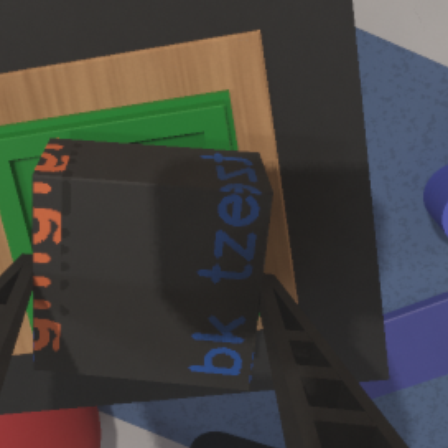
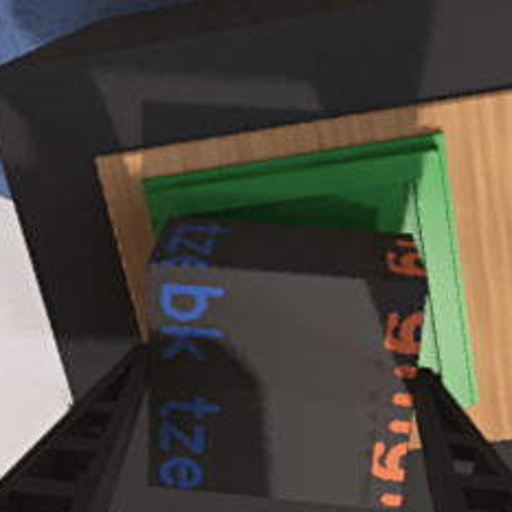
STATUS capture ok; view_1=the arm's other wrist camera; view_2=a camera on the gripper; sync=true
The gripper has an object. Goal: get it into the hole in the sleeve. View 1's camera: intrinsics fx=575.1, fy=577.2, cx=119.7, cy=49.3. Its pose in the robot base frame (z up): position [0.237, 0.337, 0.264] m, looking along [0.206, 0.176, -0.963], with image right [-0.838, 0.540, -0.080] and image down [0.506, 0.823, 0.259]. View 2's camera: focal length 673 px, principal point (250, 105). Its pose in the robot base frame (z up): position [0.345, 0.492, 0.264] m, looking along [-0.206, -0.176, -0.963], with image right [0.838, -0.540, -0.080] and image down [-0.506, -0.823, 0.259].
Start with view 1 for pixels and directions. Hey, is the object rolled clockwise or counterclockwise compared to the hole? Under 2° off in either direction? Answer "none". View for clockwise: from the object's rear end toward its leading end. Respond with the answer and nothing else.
clockwise

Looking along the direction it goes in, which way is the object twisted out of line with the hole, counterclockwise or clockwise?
It's twisted 13.3° clockwise out of line.

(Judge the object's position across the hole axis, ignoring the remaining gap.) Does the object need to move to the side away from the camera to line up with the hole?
Yes

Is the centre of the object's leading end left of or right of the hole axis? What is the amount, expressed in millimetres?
right, 7 mm

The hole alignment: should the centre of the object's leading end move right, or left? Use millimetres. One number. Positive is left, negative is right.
7
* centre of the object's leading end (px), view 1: (148, 236)
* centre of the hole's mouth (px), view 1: (123, 234)
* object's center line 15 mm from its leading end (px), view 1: (146, 269)
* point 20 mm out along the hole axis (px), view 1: (117, 277)
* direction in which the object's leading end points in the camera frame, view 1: [0.08, -0.26, 0.96]
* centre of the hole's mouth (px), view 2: (314, 303)
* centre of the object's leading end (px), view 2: (282, 330)
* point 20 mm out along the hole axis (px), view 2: (315, 352)
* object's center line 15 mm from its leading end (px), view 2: (280, 369)
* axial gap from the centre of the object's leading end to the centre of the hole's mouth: 6 mm
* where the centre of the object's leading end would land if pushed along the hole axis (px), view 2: (283, 315)
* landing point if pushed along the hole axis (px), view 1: (148, 223)
